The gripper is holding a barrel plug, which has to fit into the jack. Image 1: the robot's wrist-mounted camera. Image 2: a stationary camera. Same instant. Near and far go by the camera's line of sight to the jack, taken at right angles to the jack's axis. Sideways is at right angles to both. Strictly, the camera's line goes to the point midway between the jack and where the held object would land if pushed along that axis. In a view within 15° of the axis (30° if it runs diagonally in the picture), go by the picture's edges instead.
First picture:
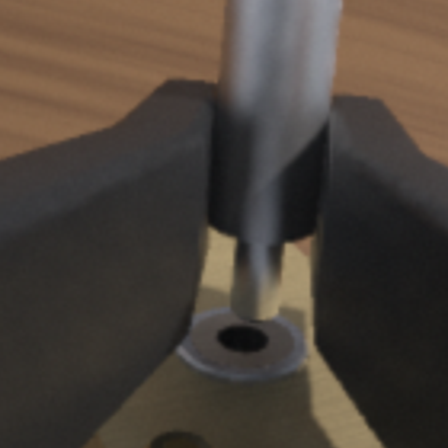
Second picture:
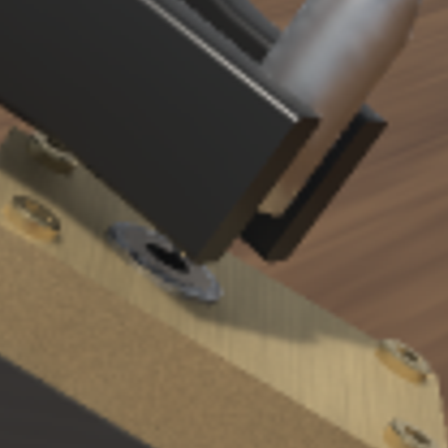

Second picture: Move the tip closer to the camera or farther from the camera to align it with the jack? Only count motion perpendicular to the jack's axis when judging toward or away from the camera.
Farther
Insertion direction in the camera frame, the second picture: [-0.46, 0.85, 0.26]
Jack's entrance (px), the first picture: [242, 338]
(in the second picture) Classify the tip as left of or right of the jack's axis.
Right
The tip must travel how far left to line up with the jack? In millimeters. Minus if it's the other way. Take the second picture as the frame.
2
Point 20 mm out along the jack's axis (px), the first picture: [257, 171]
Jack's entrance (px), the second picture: [167, 258]
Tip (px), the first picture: [253, 315]
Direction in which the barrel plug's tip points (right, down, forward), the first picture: [-0.11, 0.94, 0.32]
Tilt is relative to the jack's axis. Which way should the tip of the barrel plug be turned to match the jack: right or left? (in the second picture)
Right
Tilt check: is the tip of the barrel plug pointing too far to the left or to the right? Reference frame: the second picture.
left
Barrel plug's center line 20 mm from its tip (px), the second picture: [284, 120]
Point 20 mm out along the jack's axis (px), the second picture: [255, 116]
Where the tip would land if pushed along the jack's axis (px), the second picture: [177, 269]
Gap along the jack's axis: 2 mm
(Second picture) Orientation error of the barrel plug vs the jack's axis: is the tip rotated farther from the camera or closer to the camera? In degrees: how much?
1 degree farther
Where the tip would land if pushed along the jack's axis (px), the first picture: [252, 329]
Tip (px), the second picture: [185, 256]
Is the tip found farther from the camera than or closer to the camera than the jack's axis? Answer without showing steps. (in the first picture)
Farther
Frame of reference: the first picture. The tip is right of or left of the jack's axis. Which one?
Right
